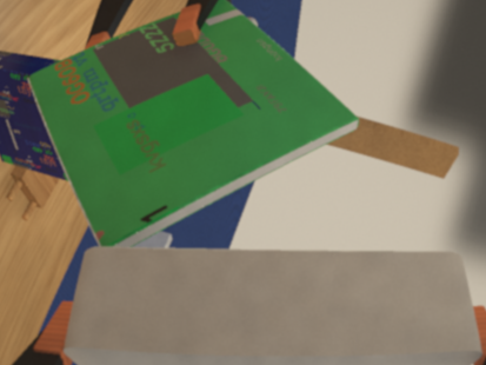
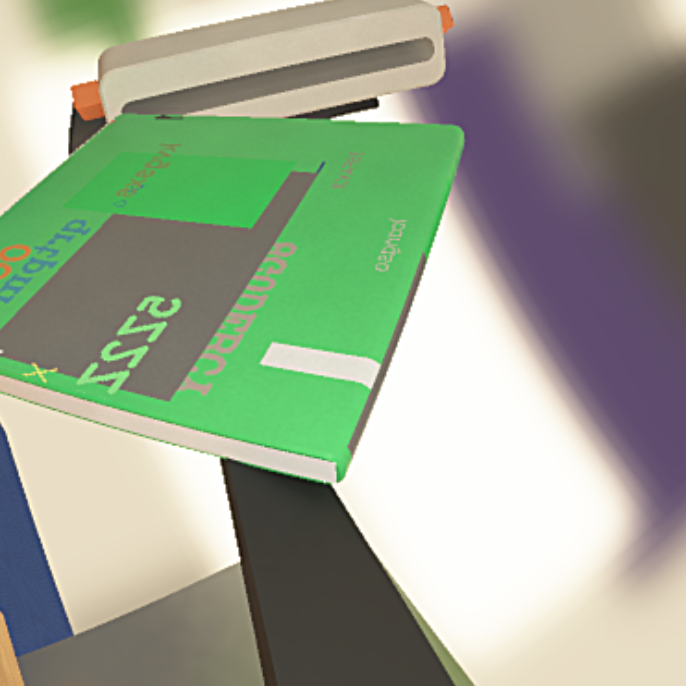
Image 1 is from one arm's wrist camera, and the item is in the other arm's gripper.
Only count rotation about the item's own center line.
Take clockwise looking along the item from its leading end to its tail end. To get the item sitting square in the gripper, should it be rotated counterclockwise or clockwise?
Counterclockwise
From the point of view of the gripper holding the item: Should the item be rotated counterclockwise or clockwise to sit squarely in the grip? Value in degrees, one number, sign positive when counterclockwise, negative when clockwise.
-18
